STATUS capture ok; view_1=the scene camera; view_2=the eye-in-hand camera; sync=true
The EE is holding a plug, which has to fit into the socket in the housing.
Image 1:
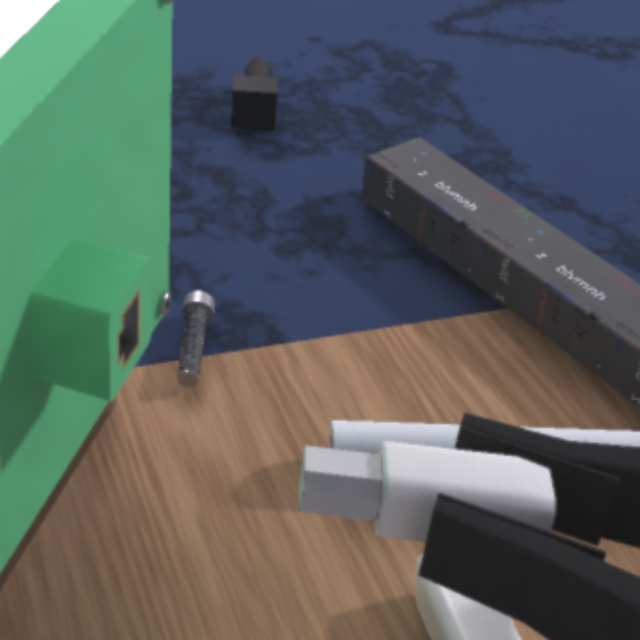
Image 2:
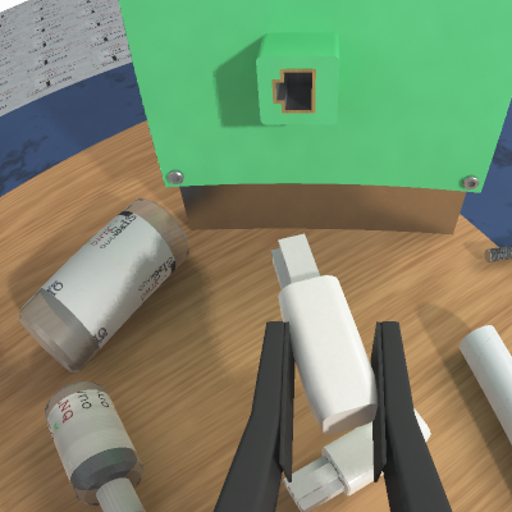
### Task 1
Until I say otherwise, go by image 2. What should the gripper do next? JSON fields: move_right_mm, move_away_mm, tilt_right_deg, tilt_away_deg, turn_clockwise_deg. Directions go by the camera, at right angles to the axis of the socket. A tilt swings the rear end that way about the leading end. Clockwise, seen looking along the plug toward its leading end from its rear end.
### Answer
{"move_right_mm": -2.1, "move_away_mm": -25.5, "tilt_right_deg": -17, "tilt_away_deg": -1, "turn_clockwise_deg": 2}
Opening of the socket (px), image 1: (131, 329)
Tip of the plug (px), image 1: (301, 478)
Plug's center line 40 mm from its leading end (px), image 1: (508, 504)
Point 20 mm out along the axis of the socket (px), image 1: (225, 355)
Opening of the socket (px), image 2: (298, 91)
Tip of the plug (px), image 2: (292, 250)
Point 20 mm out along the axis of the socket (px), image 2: (294, 130)
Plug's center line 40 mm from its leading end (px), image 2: (340, 390)
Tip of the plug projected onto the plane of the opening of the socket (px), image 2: (298, 163)
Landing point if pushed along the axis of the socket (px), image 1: (131, 425)

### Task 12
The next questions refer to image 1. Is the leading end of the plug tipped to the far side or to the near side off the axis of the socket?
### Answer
Near side

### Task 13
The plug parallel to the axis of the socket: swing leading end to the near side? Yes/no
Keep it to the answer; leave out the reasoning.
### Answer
No
